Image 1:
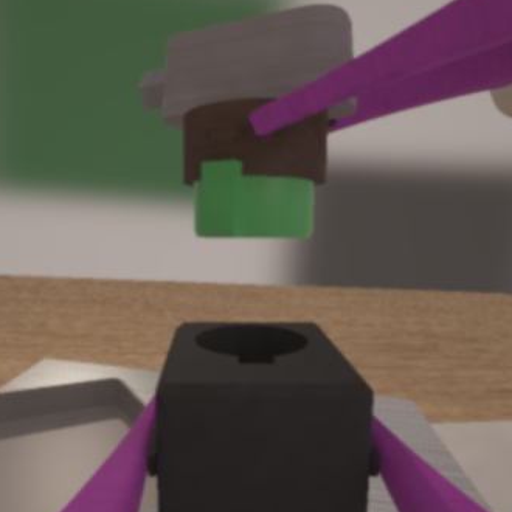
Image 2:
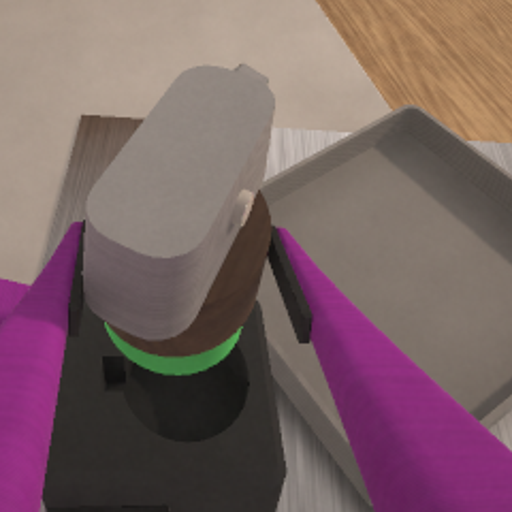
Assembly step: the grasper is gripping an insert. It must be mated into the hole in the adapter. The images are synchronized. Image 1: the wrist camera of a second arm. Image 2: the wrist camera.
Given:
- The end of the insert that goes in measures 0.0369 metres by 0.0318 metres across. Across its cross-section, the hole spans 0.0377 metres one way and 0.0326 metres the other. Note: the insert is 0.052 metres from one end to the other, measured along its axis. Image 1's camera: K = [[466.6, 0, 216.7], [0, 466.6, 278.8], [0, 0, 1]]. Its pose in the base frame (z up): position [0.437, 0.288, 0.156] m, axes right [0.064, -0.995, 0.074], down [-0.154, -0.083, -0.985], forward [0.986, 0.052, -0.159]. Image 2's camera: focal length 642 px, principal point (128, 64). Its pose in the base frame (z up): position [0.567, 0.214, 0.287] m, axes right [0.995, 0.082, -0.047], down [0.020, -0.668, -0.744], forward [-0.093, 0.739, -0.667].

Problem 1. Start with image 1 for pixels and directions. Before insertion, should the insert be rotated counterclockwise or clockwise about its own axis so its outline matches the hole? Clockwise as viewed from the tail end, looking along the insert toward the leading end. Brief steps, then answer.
Across its leading end, its midline runs from (204, 237) to (306, 238)
Matched to the hole, that would run from (197, 237) to (307, 237)
So it's rolled about 27° clockwise
Answer: counterclockwise

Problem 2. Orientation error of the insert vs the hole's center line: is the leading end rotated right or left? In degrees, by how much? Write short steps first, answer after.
Leading end at (252, 237)
50 mm back along its center line: (255, 45)
If it were straight, that would be at (254, 41)
The difference has a component of 0.3 px right
At about 3.89 px/mm, that's 0.3 / 3.89 = 0.1 mm
Its tail end leans asin(0.1 / 50) = 0° that way
Answer: 0°

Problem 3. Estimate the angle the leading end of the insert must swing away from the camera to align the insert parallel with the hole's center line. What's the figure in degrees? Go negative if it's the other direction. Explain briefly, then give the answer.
If it were straight, the insert would be seen about 86° from end-on
It's seen about 90° from end-on
Its tail end leans 90 - 86 = 4° away from the camera, so its leading end points toward the camera
Answer: +4

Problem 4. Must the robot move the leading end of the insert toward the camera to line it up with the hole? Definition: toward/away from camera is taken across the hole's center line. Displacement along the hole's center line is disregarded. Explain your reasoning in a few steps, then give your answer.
Image 1: leading end at (252, 237), hole at (251, 339)
Image 2: leading end at (172, 308), hole at (184, 373)
Let g be the gap along the axis, d the offset away from image 1's camera, and s the offset to the right in image 1
s ≈ 0.1 mm
In image 1 it looks 27.3 mm out along the axis: 0.96 g + 0.28 d = 27.3
In image 2 it looks -3.2 mm across the axis (right is positive): 1.0 d = -3.2
Solving: g = 29.4 mm, d = -3.2 mm
Answer: no
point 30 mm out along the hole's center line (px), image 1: (252, 234)
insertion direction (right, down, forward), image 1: [0.00, 0.99, 0.15]
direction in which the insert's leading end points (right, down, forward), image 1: [-0.01, 1.00, 0.10]
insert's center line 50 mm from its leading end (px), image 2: (188, 155)
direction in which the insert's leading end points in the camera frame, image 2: [-0.02, 0.79, 0.62]
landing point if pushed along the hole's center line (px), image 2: (171, 372)
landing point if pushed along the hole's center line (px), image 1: (251, 342)
